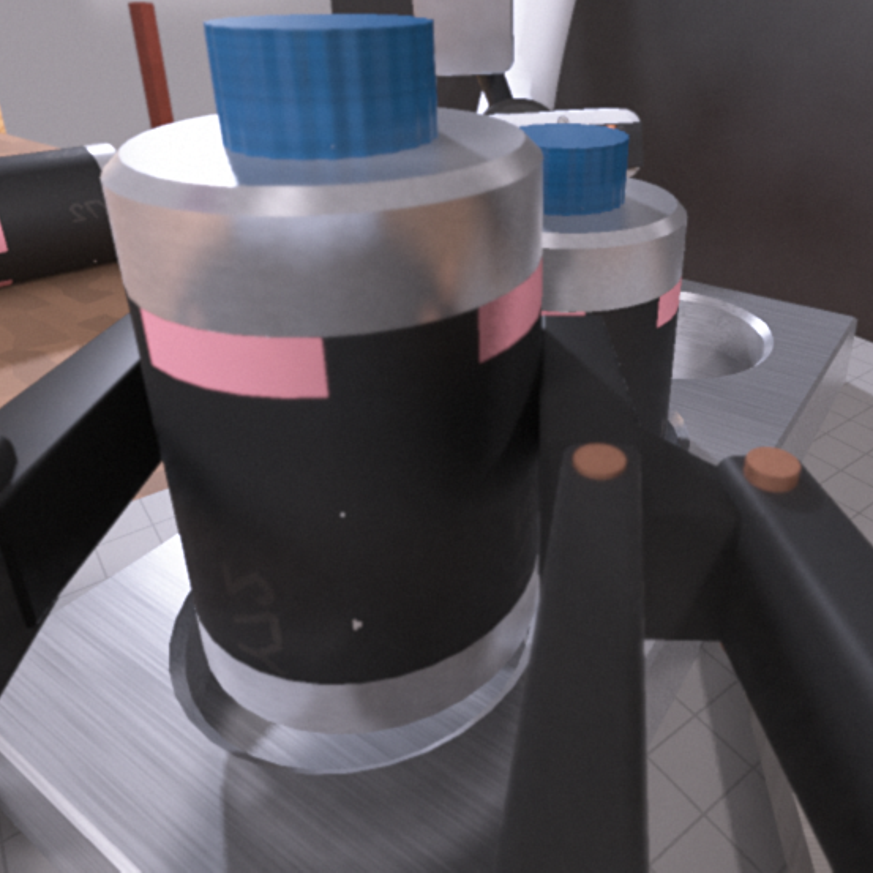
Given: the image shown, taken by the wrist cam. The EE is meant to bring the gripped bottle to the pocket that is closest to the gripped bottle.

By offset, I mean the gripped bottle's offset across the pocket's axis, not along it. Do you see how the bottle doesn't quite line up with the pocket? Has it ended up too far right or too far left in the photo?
It's ended up too far right.
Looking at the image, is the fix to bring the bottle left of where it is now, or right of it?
The fix is to bring it left.
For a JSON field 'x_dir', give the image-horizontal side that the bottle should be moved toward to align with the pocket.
left
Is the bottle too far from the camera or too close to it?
Too close to the camera, by 8 mm.
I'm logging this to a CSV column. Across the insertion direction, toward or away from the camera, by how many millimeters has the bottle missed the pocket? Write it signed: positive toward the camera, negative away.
8
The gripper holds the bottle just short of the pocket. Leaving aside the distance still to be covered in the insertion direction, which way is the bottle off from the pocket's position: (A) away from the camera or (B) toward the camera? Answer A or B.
B
